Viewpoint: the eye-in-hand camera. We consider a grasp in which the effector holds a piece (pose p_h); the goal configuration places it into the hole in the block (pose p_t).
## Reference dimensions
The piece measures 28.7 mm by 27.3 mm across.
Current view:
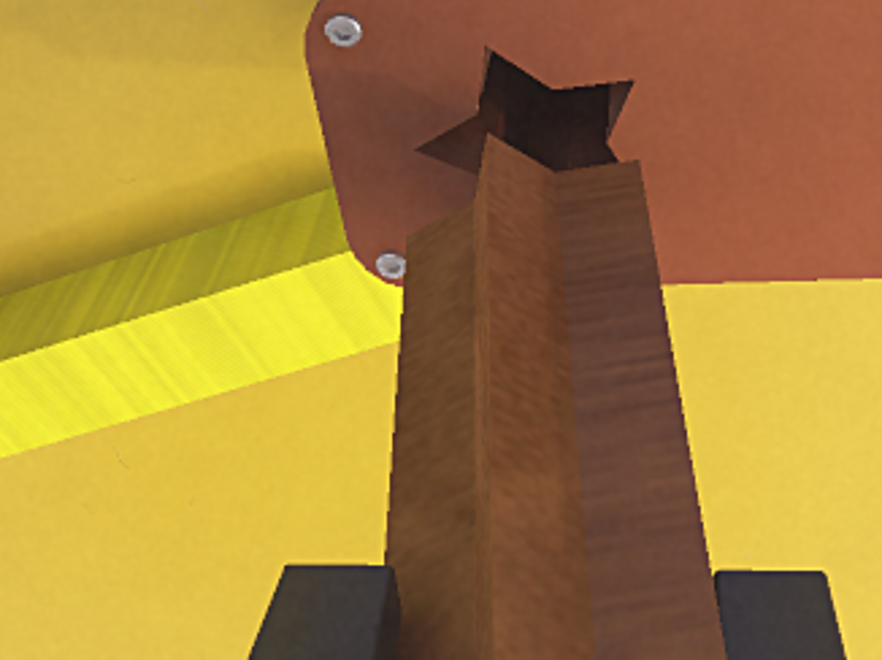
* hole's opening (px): x=537, y=145
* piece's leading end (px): x=536, y=226
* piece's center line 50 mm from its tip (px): x=561, y=637
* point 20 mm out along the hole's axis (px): x=522, y=256
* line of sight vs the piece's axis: 42 degrees
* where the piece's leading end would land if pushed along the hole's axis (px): x=542, y=177
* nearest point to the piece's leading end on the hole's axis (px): x=531, y=192
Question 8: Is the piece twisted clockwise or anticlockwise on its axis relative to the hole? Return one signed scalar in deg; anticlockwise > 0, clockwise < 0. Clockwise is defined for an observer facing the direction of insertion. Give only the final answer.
-3
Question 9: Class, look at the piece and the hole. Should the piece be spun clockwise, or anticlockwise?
anticlockwise
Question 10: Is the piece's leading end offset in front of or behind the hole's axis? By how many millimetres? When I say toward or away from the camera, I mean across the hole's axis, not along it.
behind, 4.8 mm
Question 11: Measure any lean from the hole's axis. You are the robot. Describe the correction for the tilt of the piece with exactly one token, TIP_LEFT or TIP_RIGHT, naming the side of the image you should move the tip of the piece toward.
TIP_RIGHT
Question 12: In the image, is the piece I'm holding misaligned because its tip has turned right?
No
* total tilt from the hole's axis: 8 degrees
